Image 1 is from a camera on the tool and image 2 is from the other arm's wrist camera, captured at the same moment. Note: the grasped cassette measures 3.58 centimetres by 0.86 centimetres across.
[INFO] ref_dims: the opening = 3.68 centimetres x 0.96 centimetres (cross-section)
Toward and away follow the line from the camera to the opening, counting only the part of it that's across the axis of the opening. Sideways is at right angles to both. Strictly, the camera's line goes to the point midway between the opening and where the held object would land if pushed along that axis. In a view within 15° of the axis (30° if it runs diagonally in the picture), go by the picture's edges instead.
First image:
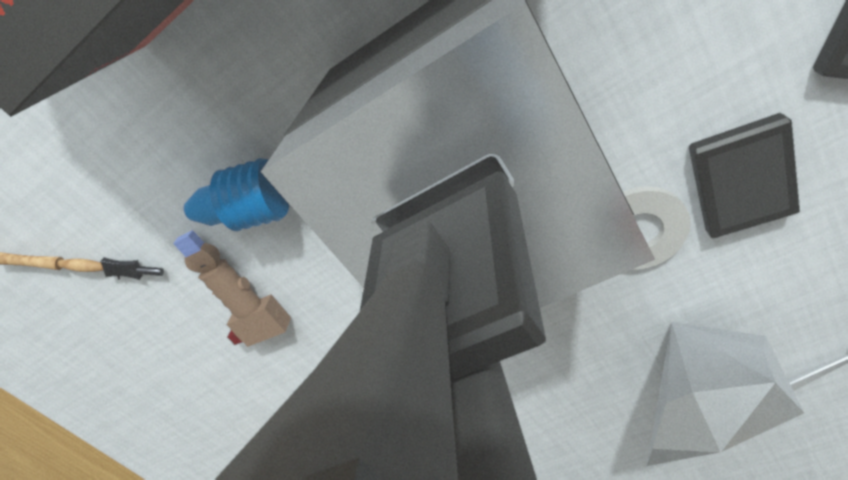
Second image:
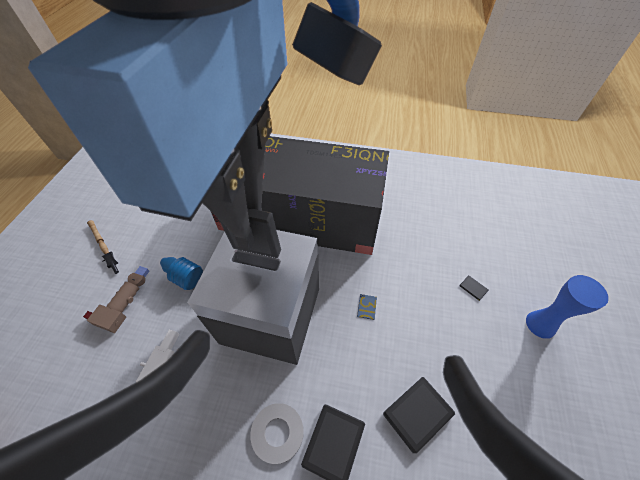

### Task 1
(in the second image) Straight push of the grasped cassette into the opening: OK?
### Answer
Not yet. Swing the grasped cassette's tail end 2° right and 3° away from the camera, pivoting on its leading end. Shift the grasped cassette 3.8 mm left and 0.8 mm towards the camera. Then slide it straight in.
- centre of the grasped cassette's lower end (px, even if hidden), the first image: [442, 215]
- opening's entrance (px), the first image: [440, 203]
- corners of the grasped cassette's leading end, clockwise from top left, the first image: [378, 236], [498, 173], [510, 192], [392, 252]
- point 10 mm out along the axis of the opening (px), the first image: [439, 224]
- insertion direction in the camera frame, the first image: [0.06, -0.56, 0.83]
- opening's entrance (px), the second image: [255, 260]
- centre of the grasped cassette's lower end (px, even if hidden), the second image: [257, 249]
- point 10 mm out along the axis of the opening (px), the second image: [253, 253]
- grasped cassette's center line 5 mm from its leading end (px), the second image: [255, 245]
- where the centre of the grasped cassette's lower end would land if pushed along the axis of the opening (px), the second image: [259, 258]
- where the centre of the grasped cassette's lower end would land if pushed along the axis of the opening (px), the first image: [443, 191]

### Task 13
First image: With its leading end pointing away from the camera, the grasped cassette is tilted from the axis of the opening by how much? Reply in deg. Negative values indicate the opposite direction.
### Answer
-3
